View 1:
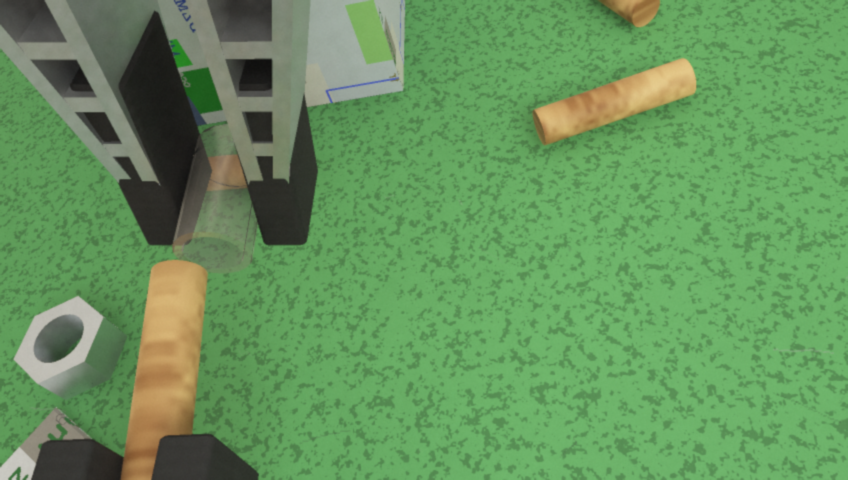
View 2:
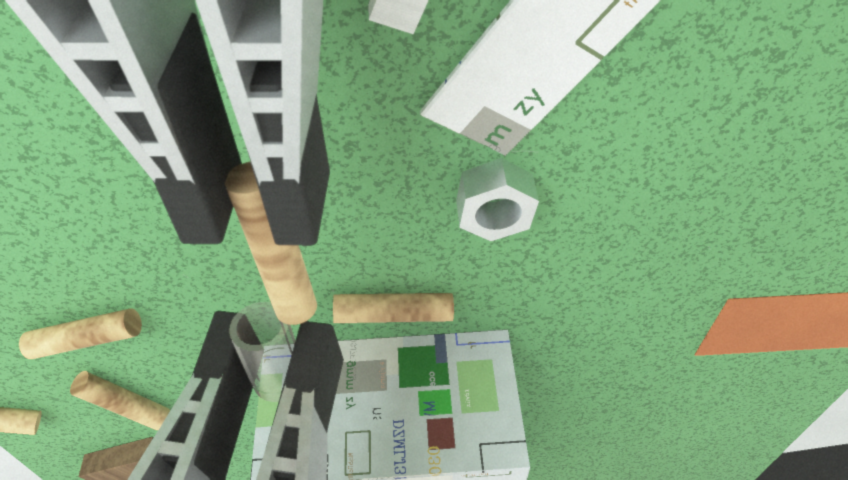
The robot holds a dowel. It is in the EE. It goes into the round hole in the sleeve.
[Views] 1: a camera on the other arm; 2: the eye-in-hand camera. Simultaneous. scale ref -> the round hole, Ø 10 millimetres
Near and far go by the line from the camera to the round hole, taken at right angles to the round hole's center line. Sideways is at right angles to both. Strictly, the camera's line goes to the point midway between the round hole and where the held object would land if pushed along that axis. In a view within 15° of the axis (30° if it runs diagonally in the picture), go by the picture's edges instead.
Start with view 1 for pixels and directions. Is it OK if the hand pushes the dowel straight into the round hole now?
No. Tilt the dowel's rear end 5° left, pivoting on its tip. Move the dowel 4.6 mm right and 7.6 mm towards the camera. Then slide it straight in.
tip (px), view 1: (179, 273)
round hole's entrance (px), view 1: (212, 253)
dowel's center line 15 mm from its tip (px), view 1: (169, 355)
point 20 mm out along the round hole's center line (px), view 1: (191, 365)
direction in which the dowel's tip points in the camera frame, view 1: [-0.08, -0.86, 0.51]
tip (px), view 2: (296, 307)
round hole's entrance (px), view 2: (259, 325)
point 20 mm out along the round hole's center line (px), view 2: (237, 269)
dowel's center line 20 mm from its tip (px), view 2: (274, 246)
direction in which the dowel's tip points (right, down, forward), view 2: [0.09, 0.70, 0.71]
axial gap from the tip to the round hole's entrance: 0.5 mm
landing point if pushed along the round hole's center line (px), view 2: (296, 309)
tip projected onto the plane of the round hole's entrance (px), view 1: (180, 270)
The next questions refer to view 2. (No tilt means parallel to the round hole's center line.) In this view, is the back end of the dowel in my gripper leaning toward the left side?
Yes
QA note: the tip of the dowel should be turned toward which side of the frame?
Left
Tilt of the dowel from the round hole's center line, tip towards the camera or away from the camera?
towards
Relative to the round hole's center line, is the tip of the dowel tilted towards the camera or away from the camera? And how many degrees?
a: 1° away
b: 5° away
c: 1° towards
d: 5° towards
d
